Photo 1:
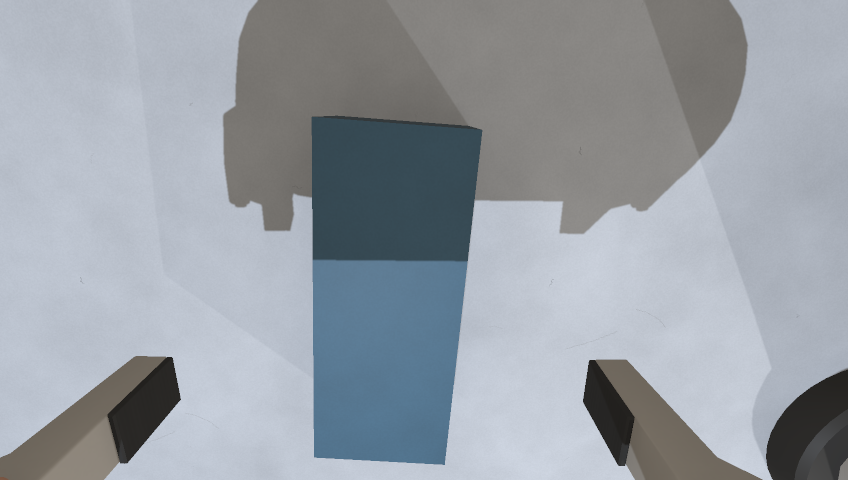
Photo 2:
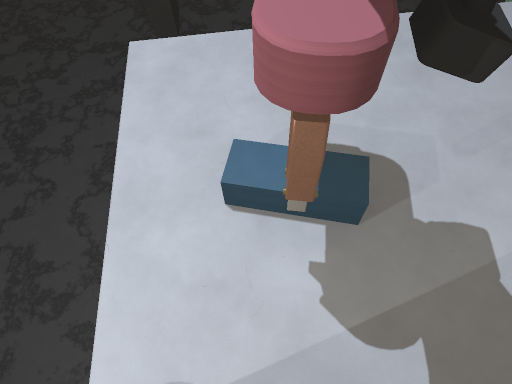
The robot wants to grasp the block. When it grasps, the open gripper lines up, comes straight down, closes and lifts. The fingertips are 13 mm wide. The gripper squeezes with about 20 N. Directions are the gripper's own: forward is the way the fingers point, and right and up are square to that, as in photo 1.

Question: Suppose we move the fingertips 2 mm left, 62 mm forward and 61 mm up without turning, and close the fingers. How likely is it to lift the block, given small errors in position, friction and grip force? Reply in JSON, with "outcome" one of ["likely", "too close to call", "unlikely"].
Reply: {"outcome": "likely"}

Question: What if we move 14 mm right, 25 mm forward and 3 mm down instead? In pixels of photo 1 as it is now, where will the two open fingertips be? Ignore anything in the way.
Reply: (268, 337) and (598, 340)

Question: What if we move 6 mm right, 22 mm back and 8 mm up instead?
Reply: (139, 411) and (658, 414)

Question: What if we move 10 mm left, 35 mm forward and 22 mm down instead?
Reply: (215, 370) and (514, 372)

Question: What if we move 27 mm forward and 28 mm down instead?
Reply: (235, 399) and (545, 401)

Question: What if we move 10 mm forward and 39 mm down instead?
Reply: (216, 462) and (557, 464)
